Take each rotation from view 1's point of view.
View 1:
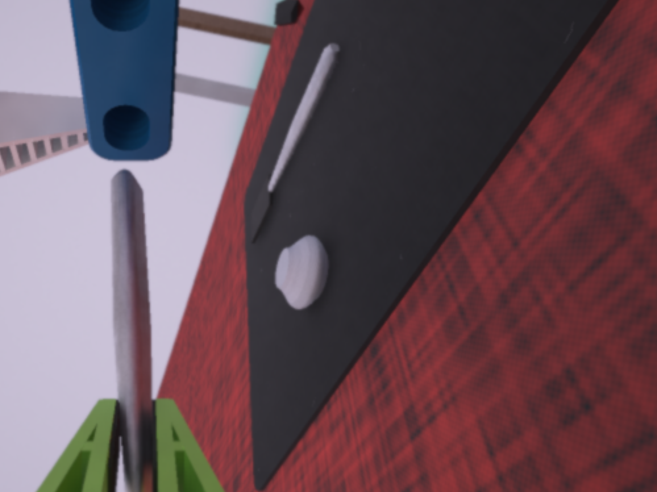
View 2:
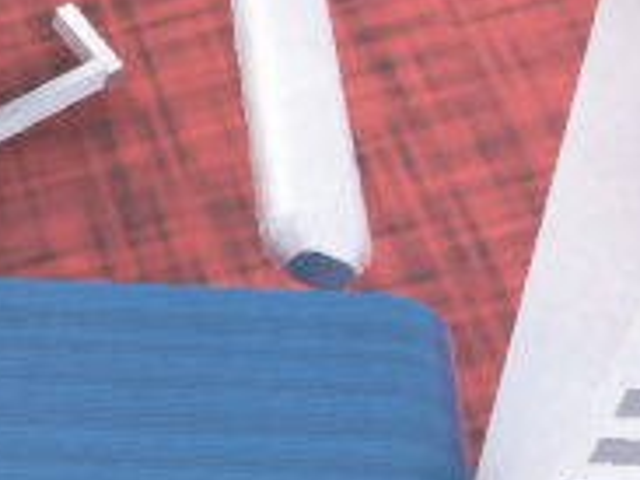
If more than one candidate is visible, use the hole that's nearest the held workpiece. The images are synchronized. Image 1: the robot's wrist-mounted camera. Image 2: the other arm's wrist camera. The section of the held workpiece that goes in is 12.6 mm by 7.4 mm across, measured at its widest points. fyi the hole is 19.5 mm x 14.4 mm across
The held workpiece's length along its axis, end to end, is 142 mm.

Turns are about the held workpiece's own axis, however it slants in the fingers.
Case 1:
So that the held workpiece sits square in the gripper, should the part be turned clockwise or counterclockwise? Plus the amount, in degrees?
clockwise, 24 degrees
